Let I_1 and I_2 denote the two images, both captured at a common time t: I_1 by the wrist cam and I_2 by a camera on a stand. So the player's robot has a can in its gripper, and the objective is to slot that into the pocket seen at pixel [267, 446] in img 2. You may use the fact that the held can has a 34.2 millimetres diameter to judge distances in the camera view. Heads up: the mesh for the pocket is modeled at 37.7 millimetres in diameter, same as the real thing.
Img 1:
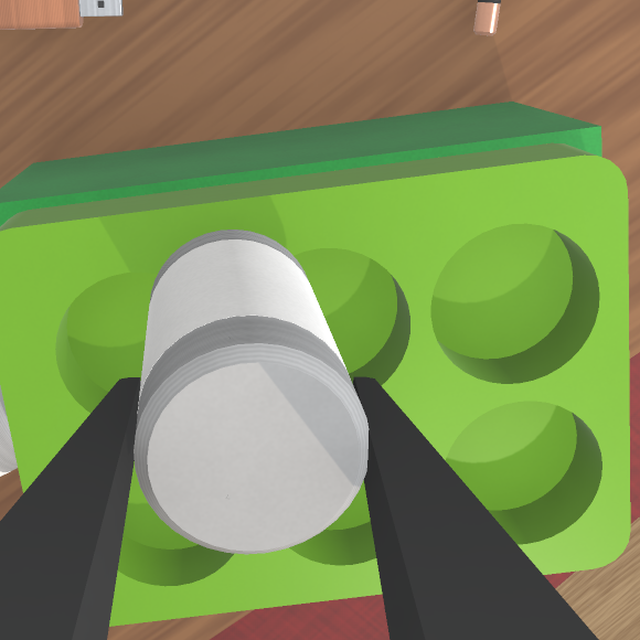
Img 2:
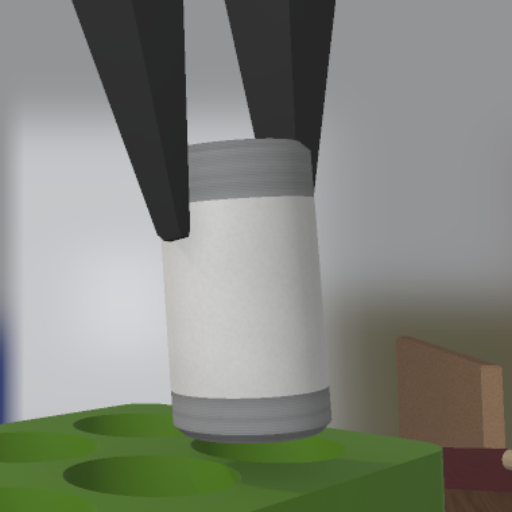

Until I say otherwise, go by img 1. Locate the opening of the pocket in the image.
(139, 352)
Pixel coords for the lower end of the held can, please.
(230, 304)
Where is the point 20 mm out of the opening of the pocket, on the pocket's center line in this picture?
(130, 390)
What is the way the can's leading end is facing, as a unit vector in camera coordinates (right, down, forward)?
[-0.05, -0.29, 0.96]
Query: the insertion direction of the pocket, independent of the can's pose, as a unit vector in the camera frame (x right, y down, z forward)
[-0.02, -0.25, 0.97]
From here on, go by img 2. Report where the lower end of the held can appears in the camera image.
(251, 429)
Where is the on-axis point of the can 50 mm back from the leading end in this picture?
(235, 202)
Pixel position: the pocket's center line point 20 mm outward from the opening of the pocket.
(265, 363)
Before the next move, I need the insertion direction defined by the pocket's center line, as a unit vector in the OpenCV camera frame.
[0.01, 1.00, -0.09]
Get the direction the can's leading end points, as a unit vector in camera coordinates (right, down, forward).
[0.06, 0.99, -0.09]
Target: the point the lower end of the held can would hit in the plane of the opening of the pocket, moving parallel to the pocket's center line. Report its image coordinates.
(252, 467)
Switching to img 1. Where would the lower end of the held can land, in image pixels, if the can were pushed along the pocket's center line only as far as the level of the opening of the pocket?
(230, 292)
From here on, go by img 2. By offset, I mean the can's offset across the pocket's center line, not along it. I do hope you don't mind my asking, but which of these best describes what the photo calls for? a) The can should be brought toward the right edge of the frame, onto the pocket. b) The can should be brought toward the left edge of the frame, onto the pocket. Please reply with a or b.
a
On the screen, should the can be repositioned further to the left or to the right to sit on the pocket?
It should be repositioned further to the right.
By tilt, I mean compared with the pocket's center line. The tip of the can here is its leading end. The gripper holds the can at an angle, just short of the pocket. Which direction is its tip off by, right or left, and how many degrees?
Right, 3 degrees
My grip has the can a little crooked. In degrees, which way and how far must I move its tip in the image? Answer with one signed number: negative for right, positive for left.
3°
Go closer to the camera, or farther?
Farther.
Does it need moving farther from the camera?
Yes.
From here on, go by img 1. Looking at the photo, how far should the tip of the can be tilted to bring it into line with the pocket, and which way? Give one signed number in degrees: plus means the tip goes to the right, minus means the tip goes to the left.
2°
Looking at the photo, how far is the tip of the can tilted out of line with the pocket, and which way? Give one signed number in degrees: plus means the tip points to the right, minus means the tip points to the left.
-2°
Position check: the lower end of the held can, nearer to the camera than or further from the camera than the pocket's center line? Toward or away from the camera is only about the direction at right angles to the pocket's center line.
Nearer
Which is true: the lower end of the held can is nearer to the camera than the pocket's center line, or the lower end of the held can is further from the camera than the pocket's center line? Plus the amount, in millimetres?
Nearer, 16.4 mm
